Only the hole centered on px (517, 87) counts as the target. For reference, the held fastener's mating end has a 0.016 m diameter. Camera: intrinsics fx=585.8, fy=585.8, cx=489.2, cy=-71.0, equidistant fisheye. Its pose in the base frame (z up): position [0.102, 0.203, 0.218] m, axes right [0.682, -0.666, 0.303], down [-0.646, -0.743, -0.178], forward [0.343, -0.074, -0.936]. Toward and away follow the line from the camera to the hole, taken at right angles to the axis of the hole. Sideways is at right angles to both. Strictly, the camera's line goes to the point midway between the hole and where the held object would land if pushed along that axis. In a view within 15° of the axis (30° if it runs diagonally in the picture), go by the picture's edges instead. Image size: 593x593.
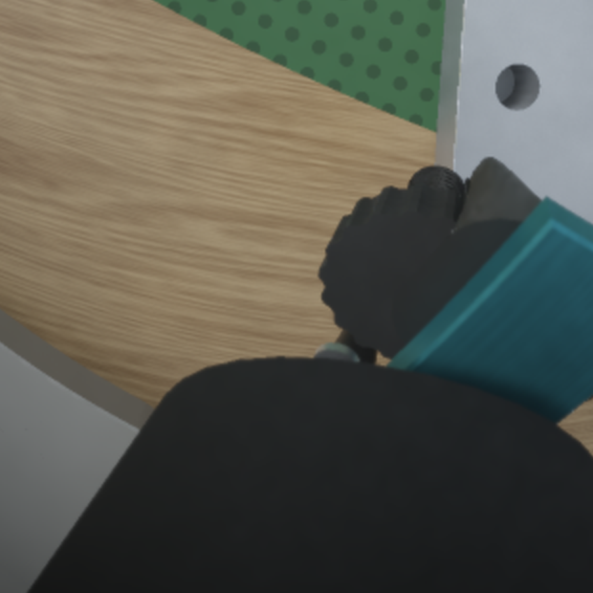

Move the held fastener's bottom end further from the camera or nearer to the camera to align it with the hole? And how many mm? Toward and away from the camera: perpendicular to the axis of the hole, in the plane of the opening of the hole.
further, 20 mm
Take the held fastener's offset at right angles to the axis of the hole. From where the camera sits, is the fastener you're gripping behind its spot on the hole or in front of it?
In front
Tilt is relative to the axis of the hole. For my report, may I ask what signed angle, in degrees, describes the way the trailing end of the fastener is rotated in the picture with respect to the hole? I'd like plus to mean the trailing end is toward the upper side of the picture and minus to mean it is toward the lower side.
-17.9°
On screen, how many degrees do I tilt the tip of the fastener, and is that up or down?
17.9°, down
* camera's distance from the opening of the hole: 20.3 cm
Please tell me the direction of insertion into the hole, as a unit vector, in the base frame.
[0.00, 0.00, -1.00]
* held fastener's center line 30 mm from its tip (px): [425, 246]
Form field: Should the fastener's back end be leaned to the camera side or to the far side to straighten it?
The back end should be leaned 10.2° to the far side.
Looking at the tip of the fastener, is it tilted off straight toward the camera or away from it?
Away
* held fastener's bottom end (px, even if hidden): [436, 190]
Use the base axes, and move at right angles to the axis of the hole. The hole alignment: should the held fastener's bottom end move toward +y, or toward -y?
-y
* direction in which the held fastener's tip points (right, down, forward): [0.00, 0.00, 1.00]
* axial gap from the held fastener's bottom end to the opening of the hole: 37 mm
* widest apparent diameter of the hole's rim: 47 px
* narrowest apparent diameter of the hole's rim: 44 px
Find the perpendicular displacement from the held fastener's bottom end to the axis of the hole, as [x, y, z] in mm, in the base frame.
[43.5, -8.0, 0.0]
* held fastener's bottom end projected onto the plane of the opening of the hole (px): [412, 162]
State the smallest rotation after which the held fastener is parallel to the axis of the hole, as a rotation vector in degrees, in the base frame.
[4, 20, 0]
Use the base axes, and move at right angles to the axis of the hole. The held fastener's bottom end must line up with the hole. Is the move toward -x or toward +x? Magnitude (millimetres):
+x, 43 mm
